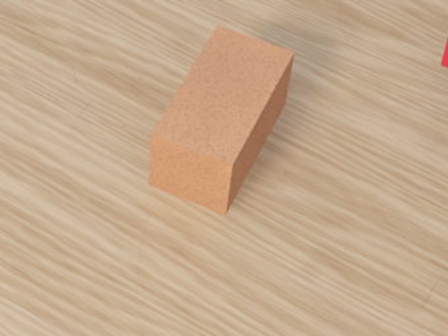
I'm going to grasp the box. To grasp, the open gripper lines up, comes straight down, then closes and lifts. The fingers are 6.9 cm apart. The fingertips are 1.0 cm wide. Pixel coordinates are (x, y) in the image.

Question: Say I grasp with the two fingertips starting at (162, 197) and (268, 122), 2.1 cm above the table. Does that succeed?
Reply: No.
